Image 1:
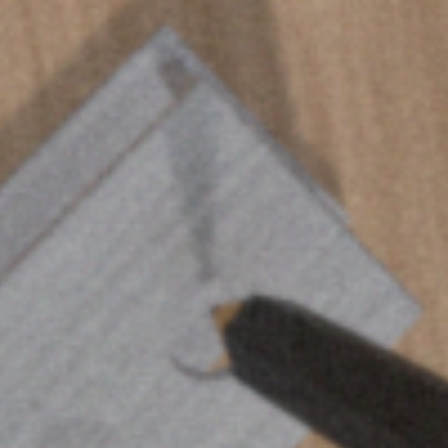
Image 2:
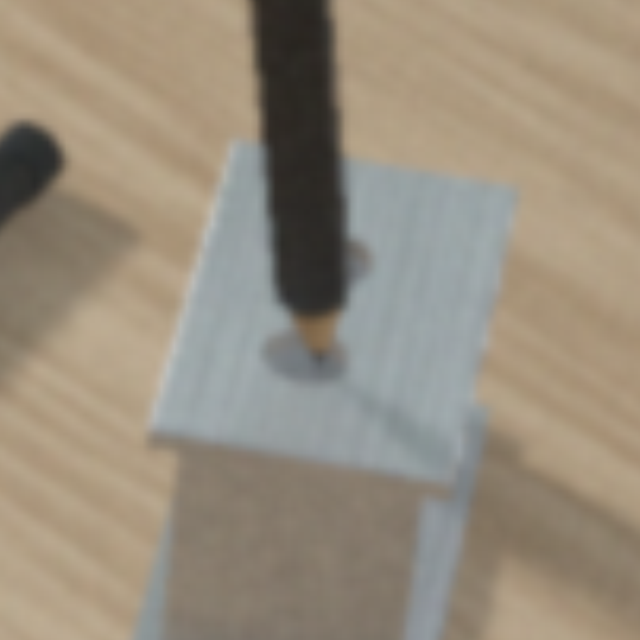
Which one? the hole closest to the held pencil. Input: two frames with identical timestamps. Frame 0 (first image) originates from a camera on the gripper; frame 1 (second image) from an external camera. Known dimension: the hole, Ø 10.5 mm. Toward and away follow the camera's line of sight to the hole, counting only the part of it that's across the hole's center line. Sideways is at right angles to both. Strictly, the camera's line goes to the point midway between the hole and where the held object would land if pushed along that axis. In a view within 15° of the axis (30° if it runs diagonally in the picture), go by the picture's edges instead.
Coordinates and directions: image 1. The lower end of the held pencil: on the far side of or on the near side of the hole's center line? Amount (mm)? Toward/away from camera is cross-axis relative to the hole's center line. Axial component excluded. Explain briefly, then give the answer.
Image 1: leading end at (213, 310), hole at (211, 331)
Image 2: leading end at (319, 360), hole at (306, 356)
Let g be the gap along the axis, d the offset away from image 1's camera, and s the offset to the right in image 1
s ≈ 1.2 mm
In image 1 it looks -1.8 mm out along the axis: 0.36 g + 0.93 d - 0.01 s = -1.8
In image 2 it looks -0.3 mm out along the axis: 0.79 g + 0.26 d - 0.56 s = -0.3
Solving: g = 1.3 mm, d = -2.4 mm
Final answer: near side, 2.4 mm
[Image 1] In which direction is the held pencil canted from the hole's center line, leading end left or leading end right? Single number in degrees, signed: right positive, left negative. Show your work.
Leading end at (213, 310)
30 mm back along its center line: (340, 383)
If it were straight, that would be at (264, 424)
The difference has a component of 86.5 px right
At about 11.13 px/mm, that's 86.5 / 11.13 = 7.8 mm
Its rear end leans asin(7.8 / 30) = 15° that way, so its leading end points left
Final answer: -15
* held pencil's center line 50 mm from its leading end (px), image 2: (297, 80)
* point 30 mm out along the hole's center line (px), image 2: (328, 153)
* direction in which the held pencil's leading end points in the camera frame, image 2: [0.14, 0.68, 0.72]
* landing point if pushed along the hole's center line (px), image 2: (318, 368)
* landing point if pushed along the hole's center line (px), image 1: (212, 306)
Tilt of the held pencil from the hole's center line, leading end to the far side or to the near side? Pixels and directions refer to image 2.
far side
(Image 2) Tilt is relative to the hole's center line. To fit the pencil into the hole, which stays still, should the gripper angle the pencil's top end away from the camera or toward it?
Angle the top end 13 degrees away from the camera.
